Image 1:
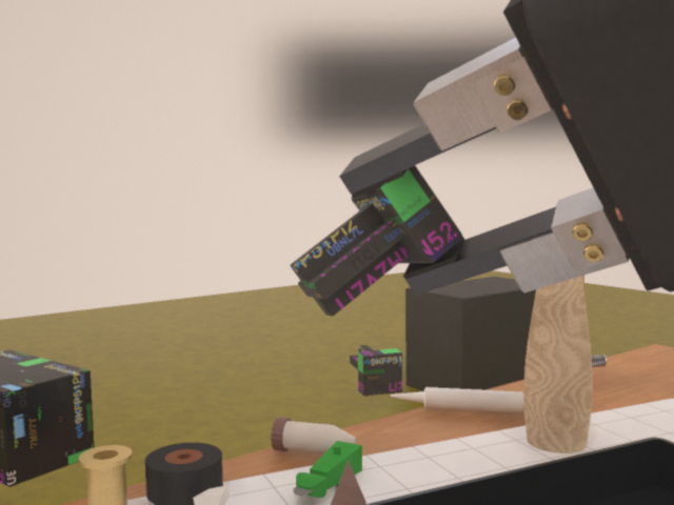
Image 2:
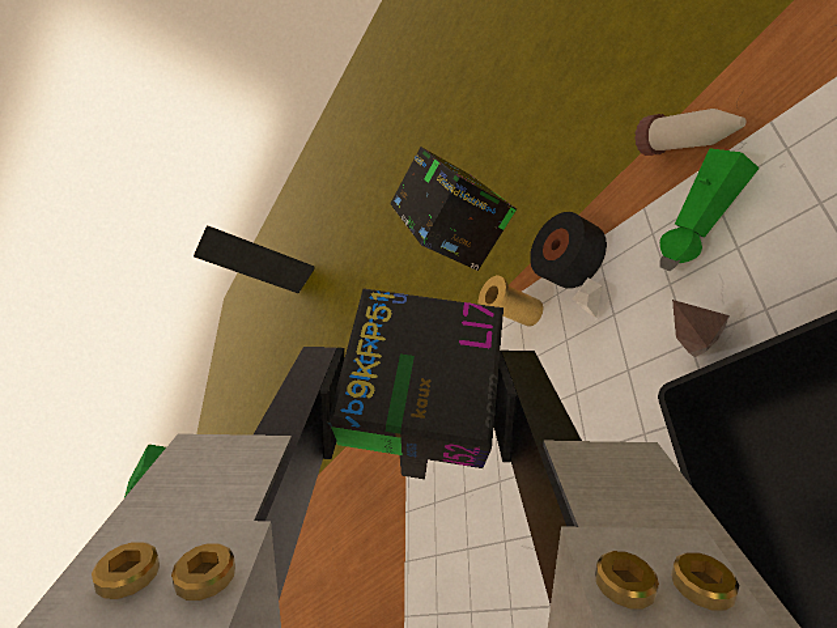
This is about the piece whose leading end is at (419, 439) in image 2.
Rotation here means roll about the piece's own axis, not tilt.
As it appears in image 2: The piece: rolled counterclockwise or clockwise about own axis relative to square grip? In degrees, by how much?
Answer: Clockwise, 8.2 degrees
